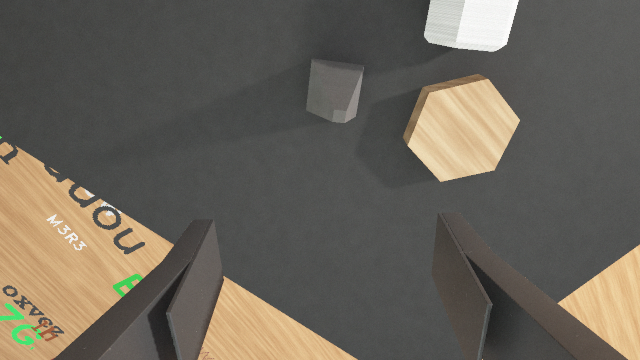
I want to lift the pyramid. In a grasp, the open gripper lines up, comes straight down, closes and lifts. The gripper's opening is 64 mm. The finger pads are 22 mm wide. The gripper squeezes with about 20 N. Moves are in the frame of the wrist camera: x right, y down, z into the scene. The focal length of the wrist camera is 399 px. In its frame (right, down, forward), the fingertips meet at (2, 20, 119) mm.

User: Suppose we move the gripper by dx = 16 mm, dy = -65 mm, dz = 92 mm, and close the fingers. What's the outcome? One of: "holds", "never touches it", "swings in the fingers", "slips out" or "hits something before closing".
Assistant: holds
